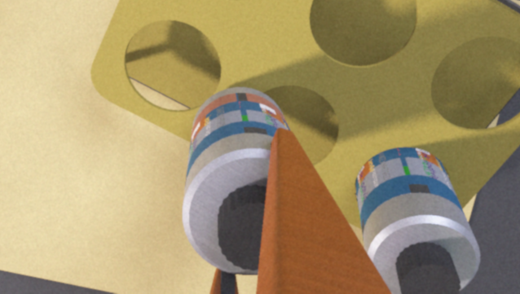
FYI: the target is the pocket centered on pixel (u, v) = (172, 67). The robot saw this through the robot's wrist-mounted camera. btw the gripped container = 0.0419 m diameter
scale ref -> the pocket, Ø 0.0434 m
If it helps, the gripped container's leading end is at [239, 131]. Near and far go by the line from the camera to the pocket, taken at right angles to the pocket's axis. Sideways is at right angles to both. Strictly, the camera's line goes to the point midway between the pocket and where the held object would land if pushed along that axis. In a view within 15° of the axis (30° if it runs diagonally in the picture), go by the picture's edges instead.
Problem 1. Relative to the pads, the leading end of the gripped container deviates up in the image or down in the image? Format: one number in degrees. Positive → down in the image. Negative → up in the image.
7
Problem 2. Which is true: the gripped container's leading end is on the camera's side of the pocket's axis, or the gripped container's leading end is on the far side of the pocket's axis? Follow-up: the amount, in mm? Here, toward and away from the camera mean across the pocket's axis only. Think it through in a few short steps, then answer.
Leading end at [239, 131], pocket at [172, 67]
Gap along the axis ≈ 5.6 mm
Pushed straight in, it lands at [240, 126]
Its miss has a component of 27.5 px away from the camera
Scale that way ≈ 2.0 px/mm
Offset = 27.5 / 2.0 = 13.8 mm
Answer: far side, 13.8 mm
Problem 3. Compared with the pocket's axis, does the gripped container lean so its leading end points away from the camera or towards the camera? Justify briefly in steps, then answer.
Leading end at [239, 131]
50 mm back along its center line: [246, 175]
If it were straight, that would be at [223, 195]
The difference has a component of 25.7 px towards the camera
At about 2.35 px/mm, that's 25.7 / 2.35 = 10.9 mm
Its rear end leans asin(10.9 / 50) = 13° that way, so its leading end points away from the camera
Answer: away
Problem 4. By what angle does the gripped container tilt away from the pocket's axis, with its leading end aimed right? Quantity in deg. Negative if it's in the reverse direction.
-5
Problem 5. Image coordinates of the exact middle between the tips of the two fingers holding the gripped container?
[251, 203]
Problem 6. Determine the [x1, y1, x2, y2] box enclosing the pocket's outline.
[124, 20, 221, 111]
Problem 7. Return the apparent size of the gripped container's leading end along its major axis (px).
85 px
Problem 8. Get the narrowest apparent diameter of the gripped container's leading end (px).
80 px
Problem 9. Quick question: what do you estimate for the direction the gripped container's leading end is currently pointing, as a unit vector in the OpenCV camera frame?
[-0.07, -0.25, 0.97]
